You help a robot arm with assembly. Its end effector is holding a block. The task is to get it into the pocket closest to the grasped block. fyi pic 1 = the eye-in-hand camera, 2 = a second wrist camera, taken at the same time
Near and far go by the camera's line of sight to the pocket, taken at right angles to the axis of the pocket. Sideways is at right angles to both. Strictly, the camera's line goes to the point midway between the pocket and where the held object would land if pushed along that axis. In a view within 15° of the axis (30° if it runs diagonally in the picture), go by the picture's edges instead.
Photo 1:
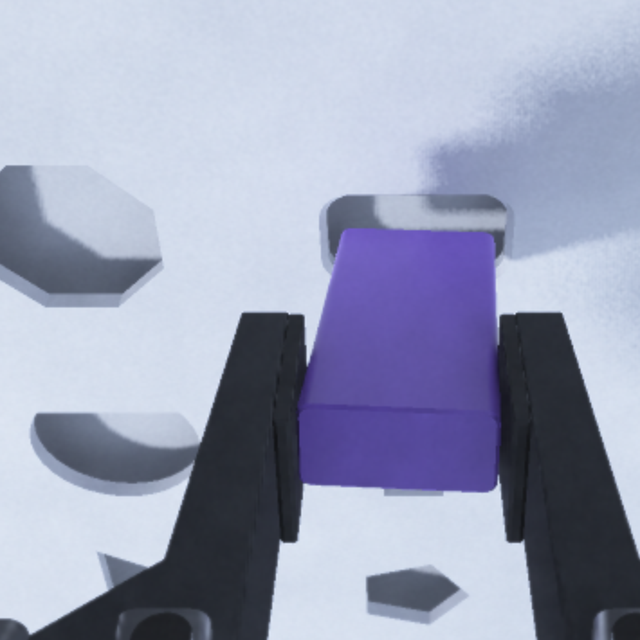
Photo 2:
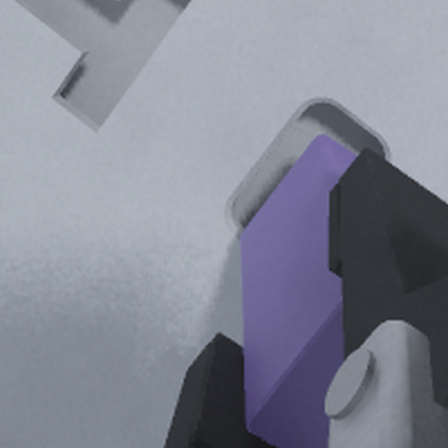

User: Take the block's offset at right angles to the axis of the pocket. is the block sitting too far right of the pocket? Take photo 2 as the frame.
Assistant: yes
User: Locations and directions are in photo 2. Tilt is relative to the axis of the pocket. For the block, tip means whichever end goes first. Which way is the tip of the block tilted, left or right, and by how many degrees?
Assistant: Left, 16 degrees
